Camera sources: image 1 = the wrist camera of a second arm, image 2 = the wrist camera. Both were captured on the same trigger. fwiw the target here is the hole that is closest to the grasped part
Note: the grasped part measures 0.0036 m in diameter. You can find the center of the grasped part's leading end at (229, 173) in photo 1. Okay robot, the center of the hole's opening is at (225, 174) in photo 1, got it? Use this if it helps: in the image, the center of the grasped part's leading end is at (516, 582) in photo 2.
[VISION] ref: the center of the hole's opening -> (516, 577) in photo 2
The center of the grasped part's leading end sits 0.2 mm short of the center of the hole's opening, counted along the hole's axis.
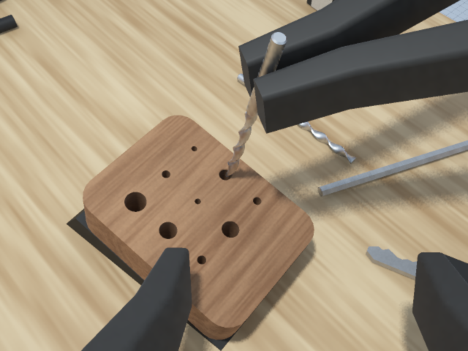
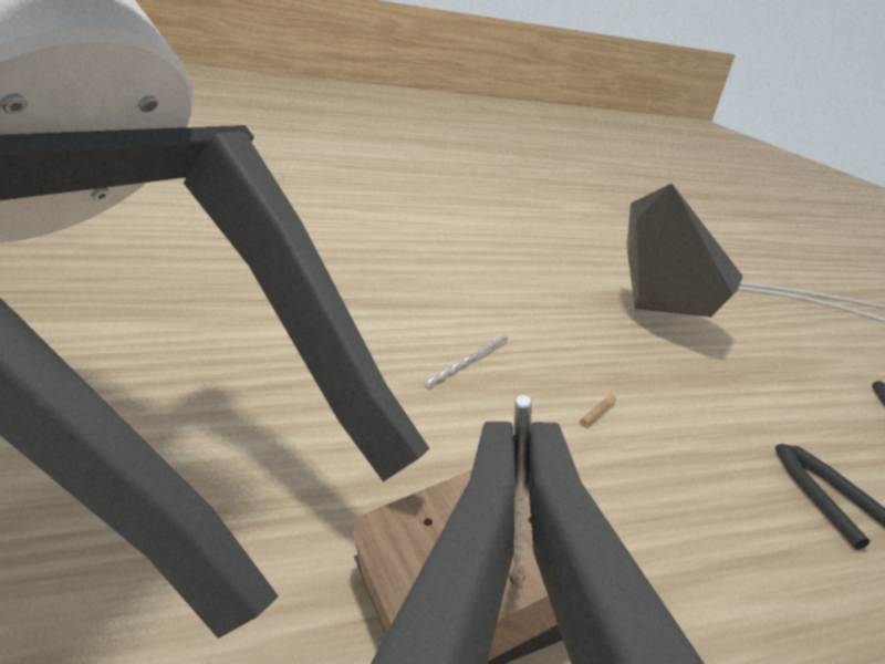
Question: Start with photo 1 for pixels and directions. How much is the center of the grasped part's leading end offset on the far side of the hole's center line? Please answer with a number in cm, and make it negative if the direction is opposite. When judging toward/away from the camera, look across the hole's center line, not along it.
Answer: 0.09
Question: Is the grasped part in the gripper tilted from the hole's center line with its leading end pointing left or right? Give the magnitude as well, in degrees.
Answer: 0 degrees
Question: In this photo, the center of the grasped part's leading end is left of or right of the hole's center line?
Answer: Right
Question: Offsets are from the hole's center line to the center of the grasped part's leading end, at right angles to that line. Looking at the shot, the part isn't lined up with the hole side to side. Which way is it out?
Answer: Right
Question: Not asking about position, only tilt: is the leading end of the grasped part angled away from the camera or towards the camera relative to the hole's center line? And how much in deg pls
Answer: 0 degrees
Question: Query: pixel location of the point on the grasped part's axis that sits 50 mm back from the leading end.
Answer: (265, 76)
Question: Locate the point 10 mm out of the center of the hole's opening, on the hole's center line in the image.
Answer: (230, 159)
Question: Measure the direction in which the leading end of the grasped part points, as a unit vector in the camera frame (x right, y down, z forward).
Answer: [-0.18, 0.47, 0.87]
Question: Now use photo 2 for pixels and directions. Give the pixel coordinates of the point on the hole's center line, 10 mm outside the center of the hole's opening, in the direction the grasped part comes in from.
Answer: (517, 554)
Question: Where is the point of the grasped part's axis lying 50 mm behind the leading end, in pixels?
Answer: (521, 447)
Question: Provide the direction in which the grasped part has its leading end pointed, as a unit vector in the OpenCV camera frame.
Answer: [0.05, 0.81, 0.58]
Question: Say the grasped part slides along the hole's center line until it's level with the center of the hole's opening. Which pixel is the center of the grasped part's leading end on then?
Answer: (516, 582)
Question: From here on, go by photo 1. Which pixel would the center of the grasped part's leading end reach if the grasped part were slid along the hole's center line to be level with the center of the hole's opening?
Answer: (229, 173)
